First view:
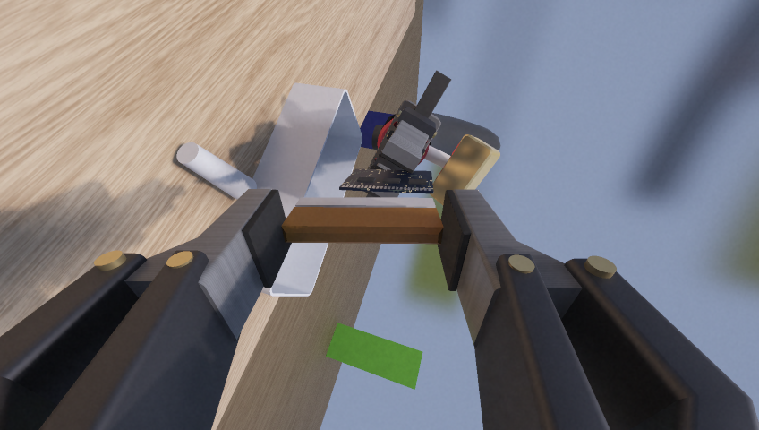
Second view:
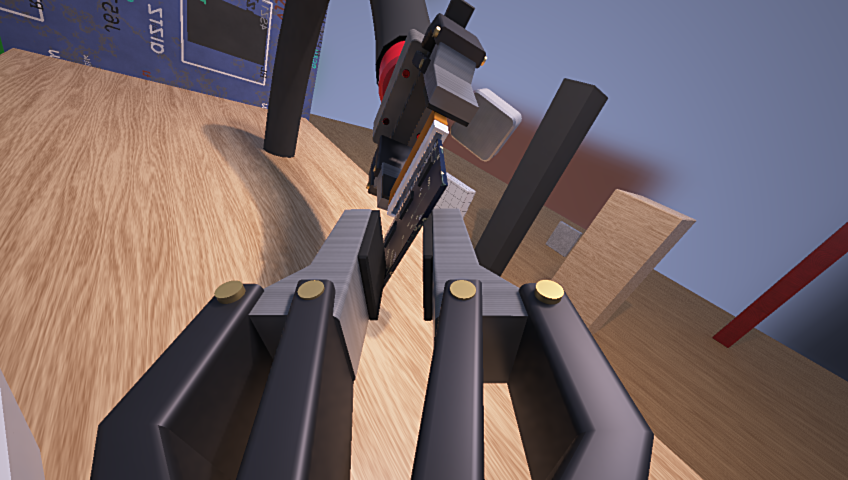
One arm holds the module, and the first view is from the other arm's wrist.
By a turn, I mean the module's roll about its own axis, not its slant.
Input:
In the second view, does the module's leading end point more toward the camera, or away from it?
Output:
away
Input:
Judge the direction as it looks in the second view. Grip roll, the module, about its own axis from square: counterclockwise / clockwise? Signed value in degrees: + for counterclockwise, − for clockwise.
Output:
-29
